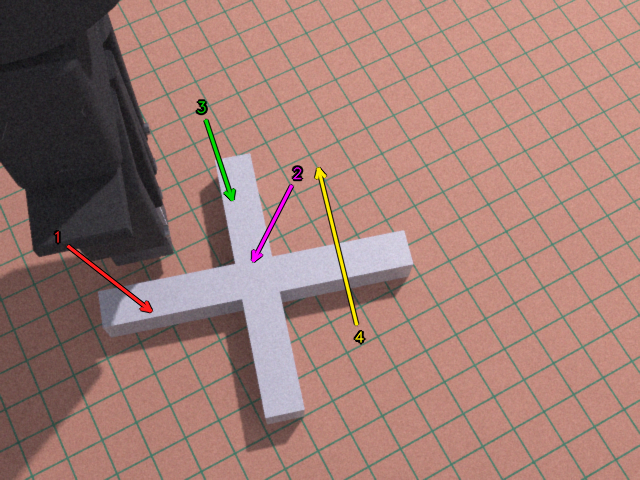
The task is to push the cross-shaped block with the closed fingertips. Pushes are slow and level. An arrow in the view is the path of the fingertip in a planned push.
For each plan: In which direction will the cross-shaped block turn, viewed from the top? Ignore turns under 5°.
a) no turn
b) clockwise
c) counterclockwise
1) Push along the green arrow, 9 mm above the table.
a
